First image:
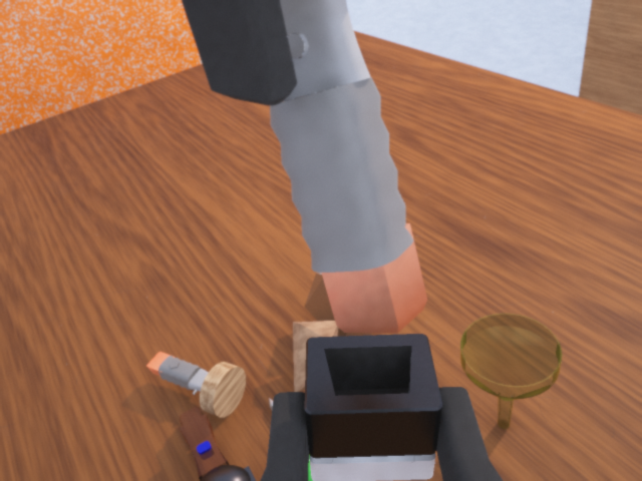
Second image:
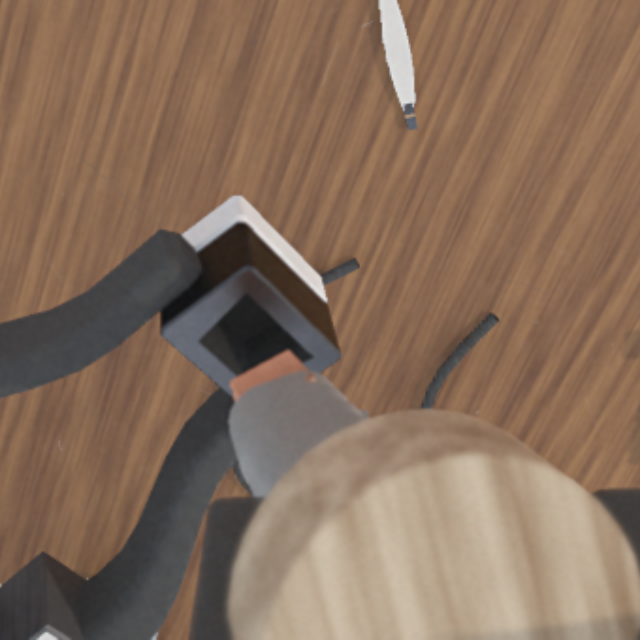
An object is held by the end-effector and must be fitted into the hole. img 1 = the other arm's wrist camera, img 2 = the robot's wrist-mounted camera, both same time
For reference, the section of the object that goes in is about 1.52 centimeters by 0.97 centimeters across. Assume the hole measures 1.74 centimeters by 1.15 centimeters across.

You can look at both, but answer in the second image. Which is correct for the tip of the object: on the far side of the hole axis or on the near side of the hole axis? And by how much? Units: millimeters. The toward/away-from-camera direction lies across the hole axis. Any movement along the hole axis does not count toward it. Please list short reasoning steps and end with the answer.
The second image: tip at [268, 404], hole at [252, 346]
The first image: tip at [380, 321], hole at [370, 369]
Let g be the gap along the axis, d the offset away from the second image's camera, and s the offset to the right in the second image
s ≈ 1.0 mm
In the second image it looks 8.9 mm out along the axis: 0.62 g + 0.79 d = 8.9
In the first image it looks 8.4 mm out along the axis: 0.65 g - 0.35 d + 0.68 s = 8.4
Solving: g = 12.6 mm, d = 1.4 mm
So: 1.4 mm to the far side
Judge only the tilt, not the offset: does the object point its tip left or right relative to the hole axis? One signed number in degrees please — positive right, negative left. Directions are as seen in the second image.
-10
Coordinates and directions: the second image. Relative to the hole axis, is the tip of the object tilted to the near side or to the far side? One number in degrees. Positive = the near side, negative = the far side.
-22
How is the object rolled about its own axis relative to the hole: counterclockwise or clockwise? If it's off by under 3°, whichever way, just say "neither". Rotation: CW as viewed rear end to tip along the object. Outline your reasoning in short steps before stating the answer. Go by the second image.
Across its tip, its midline runs from [241, 413] to [294, 395]
Matched to the hole, that would run from [248, 424] to [288, 384]
So it's rolled about 27° clockwise
So: Clockwise
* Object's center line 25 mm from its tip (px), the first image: [345, 186]
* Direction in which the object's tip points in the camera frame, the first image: [0.26, 0.93, 0.27]
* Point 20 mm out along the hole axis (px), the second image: [265, 432]
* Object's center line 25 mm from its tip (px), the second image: [313, 463]
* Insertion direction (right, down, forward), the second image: [-0.13, -0.49, 0.86]
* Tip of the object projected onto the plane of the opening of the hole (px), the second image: [260, 351]
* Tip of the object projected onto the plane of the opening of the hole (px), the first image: [378, 369]
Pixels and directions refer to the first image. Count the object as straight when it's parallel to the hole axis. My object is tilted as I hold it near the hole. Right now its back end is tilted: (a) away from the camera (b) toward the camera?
a
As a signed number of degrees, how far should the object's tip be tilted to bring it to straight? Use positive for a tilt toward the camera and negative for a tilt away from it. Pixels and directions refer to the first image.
-19°
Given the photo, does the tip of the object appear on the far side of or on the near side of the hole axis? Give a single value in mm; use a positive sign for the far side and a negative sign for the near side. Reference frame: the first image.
0.3
